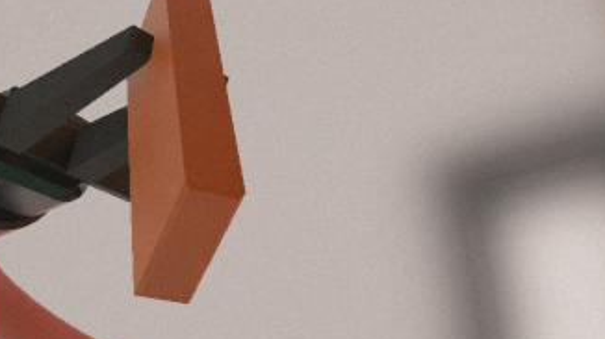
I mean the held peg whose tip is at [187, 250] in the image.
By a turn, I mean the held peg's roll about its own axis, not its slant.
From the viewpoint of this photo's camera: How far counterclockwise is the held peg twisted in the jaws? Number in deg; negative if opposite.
14
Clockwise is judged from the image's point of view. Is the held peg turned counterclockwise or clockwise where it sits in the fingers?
Counterclockwise
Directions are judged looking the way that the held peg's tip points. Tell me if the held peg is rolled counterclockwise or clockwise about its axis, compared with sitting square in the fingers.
Clockwise
